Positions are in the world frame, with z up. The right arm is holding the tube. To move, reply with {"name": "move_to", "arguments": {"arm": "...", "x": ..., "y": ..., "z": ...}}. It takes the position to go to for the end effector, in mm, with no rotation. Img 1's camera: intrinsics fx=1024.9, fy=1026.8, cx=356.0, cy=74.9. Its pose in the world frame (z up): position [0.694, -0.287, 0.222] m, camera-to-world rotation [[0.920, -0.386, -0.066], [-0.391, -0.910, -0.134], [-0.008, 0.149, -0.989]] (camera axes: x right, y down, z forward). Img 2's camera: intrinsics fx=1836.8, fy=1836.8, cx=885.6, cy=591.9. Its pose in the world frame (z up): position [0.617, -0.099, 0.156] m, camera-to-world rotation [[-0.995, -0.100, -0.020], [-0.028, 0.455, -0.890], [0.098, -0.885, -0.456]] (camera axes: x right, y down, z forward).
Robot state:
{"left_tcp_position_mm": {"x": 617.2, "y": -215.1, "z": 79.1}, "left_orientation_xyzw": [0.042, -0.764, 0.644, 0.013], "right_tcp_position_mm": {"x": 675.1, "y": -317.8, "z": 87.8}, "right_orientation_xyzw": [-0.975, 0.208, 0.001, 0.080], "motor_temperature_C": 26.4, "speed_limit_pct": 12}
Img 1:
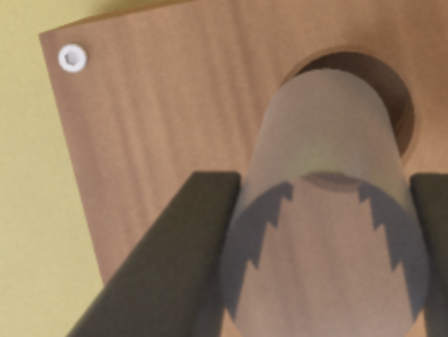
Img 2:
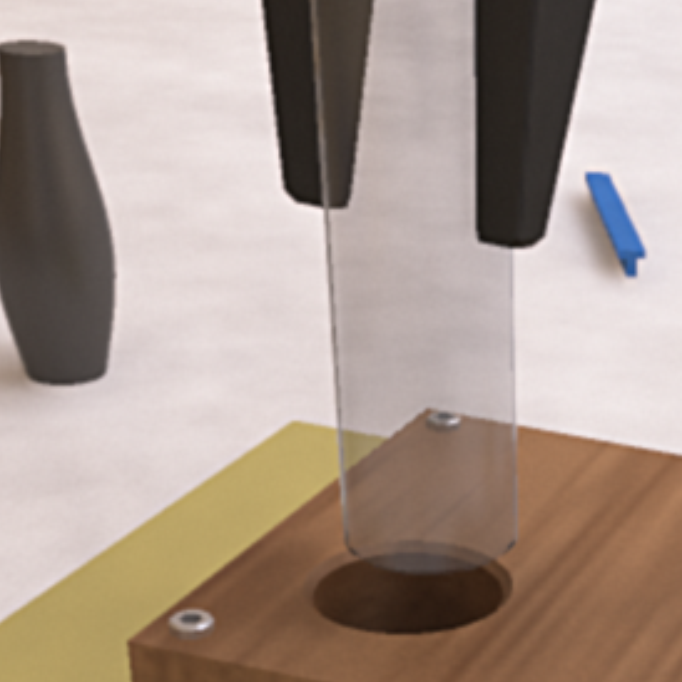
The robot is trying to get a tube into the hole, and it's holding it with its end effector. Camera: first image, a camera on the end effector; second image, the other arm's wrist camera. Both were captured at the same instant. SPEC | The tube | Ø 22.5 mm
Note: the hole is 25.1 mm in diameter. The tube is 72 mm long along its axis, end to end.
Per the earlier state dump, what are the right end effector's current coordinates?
{"x": 675.1, "y": -317.8, "z": 87.8}

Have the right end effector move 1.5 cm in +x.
{"name": "move_to", "arguments": {"arm": "right", "x": 690.1, "y": -317.8, "z": 87.8}}
